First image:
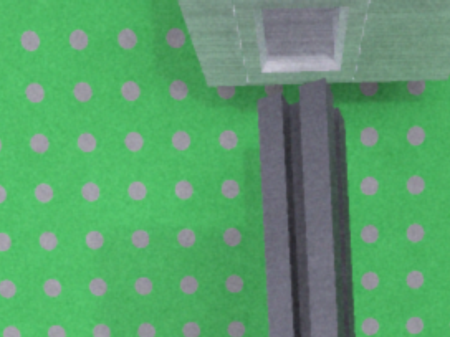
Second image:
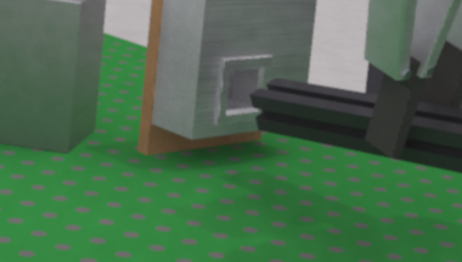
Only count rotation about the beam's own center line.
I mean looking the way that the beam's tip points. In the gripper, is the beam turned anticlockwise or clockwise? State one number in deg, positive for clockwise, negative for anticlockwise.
-19

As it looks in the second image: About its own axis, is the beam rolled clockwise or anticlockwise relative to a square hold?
Anticlockwise

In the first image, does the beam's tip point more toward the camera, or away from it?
Away

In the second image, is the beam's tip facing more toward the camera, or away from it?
Away

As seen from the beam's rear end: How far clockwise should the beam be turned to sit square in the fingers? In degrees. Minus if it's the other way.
19
